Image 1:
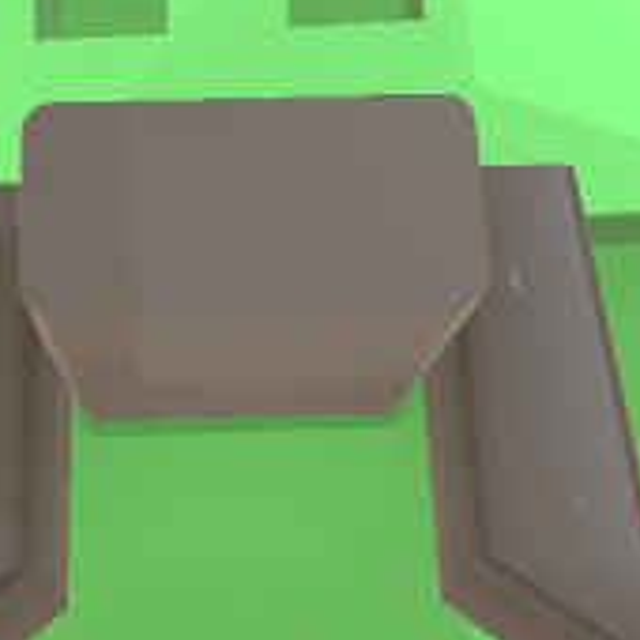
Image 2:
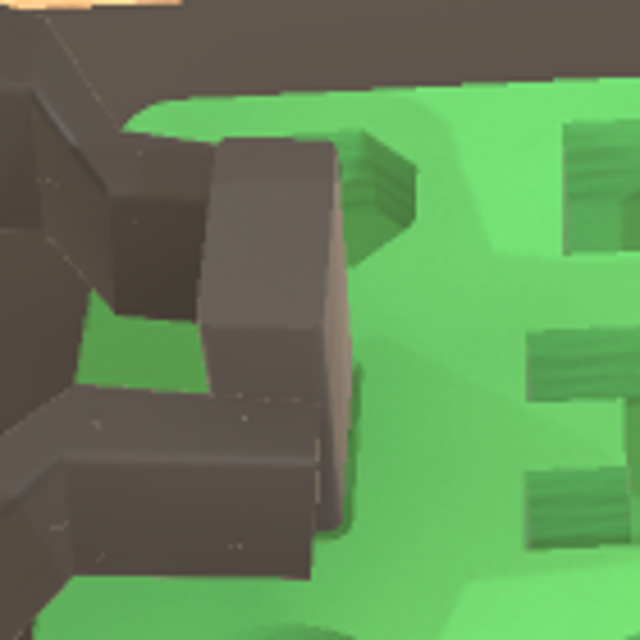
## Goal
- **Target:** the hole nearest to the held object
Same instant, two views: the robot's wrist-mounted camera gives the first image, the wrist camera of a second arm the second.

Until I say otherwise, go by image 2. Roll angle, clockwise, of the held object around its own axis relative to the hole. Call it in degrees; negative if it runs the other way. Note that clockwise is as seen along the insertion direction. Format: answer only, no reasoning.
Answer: 0

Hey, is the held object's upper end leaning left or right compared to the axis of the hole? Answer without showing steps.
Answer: right

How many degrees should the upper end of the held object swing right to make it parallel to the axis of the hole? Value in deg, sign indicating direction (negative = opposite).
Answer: -5

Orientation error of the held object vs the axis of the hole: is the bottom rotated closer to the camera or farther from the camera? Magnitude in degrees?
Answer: 5° farther

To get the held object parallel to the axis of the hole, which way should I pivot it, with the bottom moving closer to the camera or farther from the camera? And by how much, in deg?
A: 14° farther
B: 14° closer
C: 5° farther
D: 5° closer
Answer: D
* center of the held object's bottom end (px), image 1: (239, 339)
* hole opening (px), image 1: (240, 341)
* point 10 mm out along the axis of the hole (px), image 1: (237, 326)
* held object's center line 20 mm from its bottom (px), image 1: (245, 276)
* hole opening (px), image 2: (295, 447)
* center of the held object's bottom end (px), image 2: (293, 439)
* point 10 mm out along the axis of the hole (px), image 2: (280, 393)
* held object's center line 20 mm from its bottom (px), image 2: (280, 332)
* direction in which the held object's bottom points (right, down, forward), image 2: [-0.07, 0.54, 0.84]
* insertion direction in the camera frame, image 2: [0.04, 0.58, 0.81]
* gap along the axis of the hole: 1.5 mm
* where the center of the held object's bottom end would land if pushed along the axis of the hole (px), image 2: (295, 447)
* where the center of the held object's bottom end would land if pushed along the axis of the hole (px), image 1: (240, 341)
